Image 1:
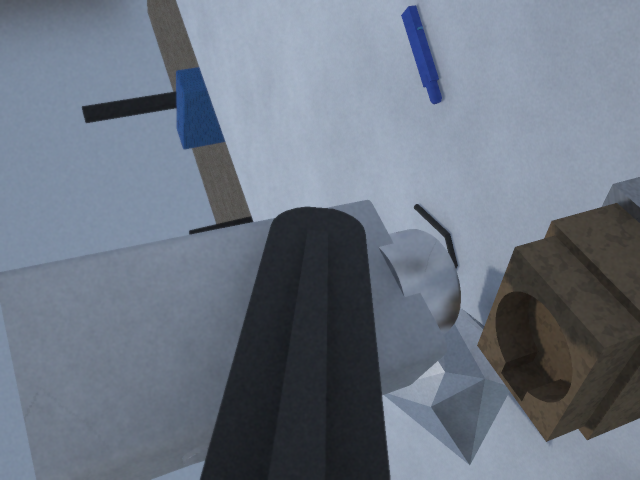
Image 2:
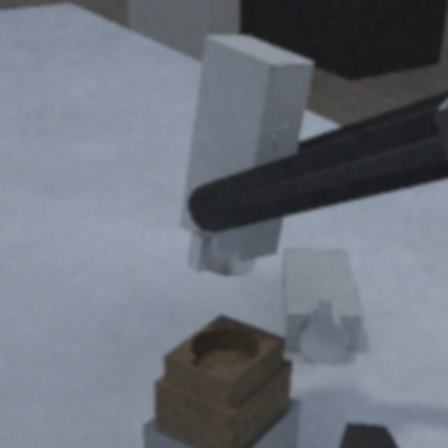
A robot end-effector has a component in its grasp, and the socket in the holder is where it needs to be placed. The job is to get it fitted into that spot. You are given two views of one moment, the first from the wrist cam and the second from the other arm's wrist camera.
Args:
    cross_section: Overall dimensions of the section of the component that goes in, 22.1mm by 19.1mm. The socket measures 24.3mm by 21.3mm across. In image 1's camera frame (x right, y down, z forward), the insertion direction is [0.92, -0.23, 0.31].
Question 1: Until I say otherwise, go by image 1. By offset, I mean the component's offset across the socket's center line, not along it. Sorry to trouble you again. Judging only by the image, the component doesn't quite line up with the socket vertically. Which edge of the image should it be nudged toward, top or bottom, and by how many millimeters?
Bottom, 17 mm
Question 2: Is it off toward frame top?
Yes
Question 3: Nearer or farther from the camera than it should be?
nearer
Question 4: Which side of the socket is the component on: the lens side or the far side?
the lens side
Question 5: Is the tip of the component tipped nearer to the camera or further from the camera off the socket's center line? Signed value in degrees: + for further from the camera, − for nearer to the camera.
8.0
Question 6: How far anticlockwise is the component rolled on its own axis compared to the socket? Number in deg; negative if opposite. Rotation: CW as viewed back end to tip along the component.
-15.9
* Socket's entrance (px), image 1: (530, 346)
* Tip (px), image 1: (426, 281)
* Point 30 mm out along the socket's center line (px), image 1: (388, 396)
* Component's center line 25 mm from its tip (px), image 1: (297, 317)
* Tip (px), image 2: (223, 262)
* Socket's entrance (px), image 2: (225, 346)
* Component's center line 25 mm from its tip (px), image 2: (236, 186)
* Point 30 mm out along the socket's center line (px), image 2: (228, 258)
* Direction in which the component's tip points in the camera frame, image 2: [-0.17, 0.87, 0.46]
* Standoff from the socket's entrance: 19 mm
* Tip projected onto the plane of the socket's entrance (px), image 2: (222, 316)
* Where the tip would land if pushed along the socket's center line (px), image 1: (517, 255)
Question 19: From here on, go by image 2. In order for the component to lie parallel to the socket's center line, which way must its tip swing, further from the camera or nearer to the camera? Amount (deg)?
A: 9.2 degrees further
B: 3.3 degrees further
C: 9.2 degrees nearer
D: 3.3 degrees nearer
B
